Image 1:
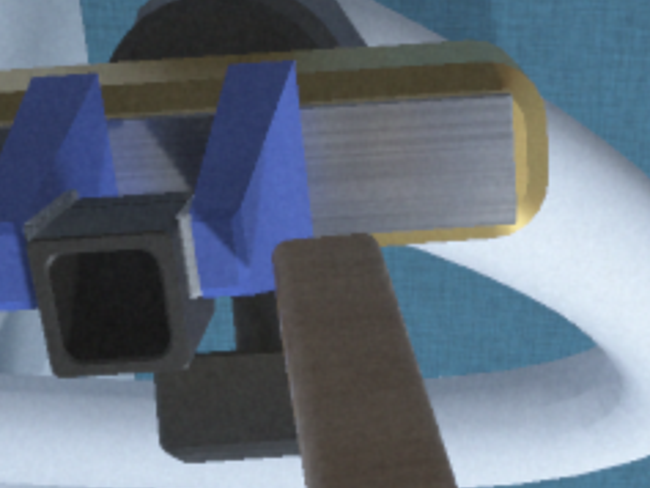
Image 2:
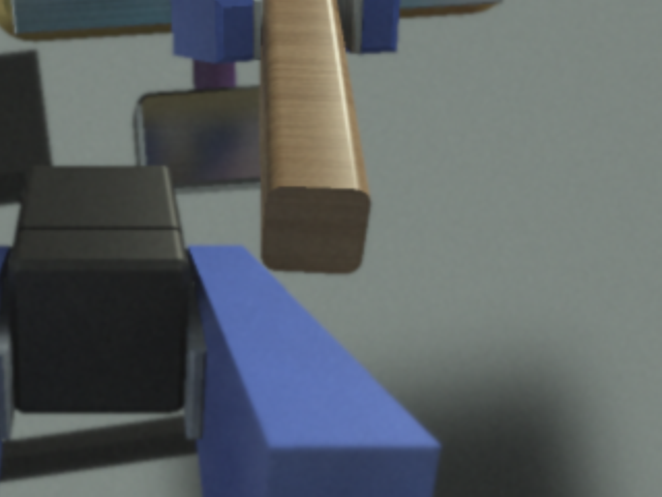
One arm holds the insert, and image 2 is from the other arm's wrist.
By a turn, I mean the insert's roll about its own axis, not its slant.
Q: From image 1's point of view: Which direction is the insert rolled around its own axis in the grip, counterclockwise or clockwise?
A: counterclockwise
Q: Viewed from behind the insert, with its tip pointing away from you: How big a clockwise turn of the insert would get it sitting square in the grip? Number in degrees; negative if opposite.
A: 2
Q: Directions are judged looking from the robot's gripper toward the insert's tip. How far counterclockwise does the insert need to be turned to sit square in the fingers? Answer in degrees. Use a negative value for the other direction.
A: -2
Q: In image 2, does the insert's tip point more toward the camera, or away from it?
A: toward
